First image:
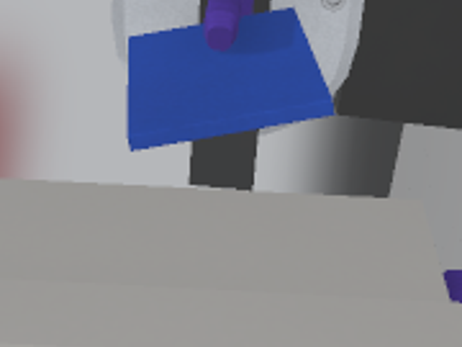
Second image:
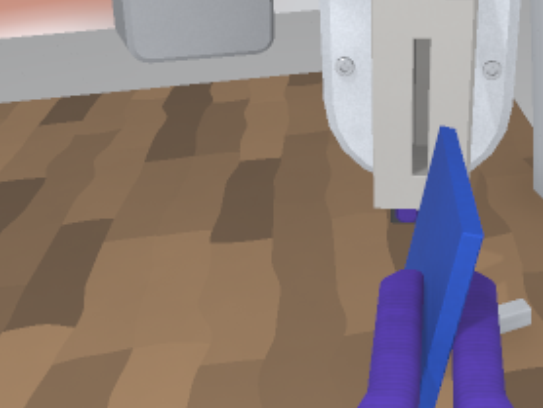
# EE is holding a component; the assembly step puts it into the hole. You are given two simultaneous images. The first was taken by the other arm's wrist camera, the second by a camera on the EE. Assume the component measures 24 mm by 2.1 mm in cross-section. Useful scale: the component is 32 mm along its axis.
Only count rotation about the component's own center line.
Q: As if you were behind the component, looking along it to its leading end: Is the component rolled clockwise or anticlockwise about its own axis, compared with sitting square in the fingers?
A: clockwise
